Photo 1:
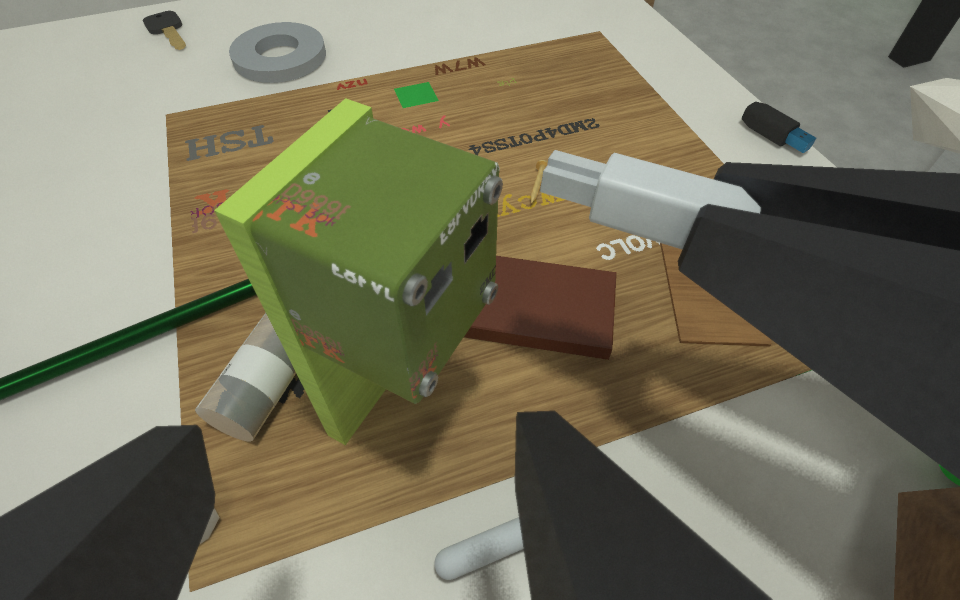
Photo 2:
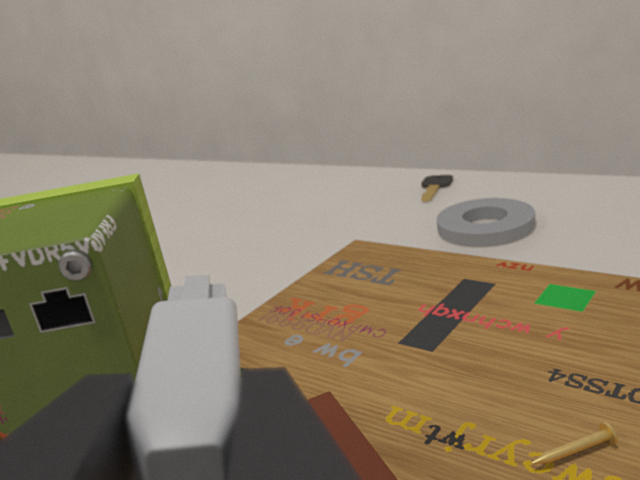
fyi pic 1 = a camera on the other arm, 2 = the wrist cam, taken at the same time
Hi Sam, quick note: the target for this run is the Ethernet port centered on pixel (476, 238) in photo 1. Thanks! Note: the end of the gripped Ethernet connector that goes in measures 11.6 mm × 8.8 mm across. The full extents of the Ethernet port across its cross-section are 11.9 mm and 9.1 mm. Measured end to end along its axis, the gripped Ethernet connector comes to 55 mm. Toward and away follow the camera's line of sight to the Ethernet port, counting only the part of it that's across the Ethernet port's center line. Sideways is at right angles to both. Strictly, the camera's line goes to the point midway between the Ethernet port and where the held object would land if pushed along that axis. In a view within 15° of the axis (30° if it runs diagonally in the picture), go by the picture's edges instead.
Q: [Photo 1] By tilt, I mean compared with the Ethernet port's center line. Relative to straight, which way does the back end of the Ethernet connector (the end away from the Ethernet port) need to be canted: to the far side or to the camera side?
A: Camera side
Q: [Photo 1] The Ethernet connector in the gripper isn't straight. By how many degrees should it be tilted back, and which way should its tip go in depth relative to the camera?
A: 3.0°, tip away from the camera
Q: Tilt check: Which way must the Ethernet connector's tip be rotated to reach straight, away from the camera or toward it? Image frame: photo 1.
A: The tip must be rotated 3.0° away from the camera.
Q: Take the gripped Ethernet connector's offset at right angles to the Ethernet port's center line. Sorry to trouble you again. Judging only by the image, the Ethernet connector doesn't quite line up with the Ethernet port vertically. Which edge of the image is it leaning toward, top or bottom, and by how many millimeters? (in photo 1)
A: Top, 22.7 mm
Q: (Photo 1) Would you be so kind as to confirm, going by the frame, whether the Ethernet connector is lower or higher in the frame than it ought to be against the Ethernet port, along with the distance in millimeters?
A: Higher, 22.7 mm
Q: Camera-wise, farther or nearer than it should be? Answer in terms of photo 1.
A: Farther
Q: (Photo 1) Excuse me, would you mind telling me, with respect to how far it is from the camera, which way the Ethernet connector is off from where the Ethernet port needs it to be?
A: Too far from the camera
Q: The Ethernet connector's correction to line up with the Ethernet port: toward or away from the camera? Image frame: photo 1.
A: Toward
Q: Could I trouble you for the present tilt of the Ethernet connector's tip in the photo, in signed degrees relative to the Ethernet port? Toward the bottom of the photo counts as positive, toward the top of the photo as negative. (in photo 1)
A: +3.3°
